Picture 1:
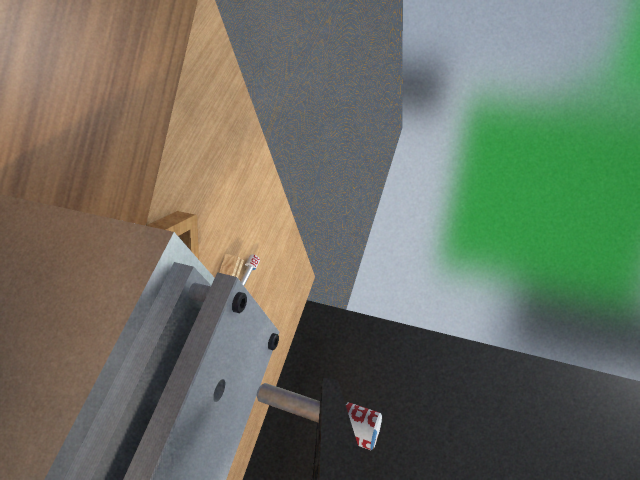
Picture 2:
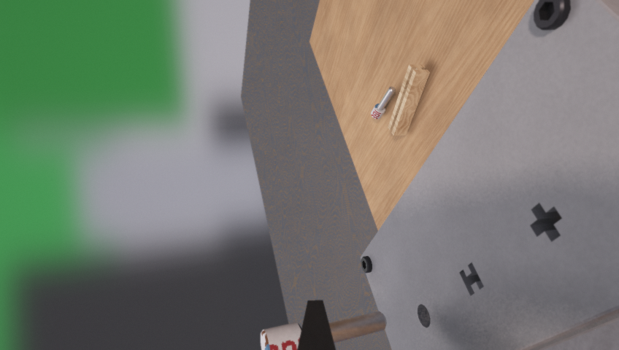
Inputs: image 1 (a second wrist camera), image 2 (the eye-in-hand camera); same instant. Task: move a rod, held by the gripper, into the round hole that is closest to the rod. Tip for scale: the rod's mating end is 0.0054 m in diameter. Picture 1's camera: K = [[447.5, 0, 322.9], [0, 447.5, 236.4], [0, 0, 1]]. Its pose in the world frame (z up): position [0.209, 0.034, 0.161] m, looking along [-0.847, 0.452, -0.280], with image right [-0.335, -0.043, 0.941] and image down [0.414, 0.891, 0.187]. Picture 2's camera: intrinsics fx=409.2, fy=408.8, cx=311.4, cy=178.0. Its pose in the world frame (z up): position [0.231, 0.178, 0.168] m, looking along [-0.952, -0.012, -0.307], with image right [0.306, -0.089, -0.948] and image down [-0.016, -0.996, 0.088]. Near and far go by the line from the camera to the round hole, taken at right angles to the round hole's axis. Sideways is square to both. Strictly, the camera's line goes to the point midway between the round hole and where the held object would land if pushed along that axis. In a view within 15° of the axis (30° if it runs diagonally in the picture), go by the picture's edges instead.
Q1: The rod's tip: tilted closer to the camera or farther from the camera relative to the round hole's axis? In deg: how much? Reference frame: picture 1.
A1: Farther, 2 degrees

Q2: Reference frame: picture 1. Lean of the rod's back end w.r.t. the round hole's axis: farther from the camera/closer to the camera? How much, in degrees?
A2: Closer, 2 degrees

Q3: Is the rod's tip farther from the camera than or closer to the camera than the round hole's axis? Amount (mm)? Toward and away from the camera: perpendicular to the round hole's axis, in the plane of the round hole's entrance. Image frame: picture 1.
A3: Farther, 2.2 mm

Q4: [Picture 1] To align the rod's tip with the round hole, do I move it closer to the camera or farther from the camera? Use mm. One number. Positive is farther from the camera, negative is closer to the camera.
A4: -2.2
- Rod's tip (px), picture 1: (259, 391)
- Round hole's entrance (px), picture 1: (219, 390)
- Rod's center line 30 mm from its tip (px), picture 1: (358, 425)
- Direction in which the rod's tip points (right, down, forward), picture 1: [-0.93, -0.20, 0.32]
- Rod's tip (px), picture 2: (383, 320)
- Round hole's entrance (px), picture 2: (423, 315)
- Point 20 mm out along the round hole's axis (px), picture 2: (360, 329)
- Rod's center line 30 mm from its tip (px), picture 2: (284, 344)
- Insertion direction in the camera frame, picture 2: [0.95, -0.09, 0.31]
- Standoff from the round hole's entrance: 11.0 mm
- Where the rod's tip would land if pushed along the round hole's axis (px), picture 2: (416, 312)
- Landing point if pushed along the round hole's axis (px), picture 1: (226, 380)
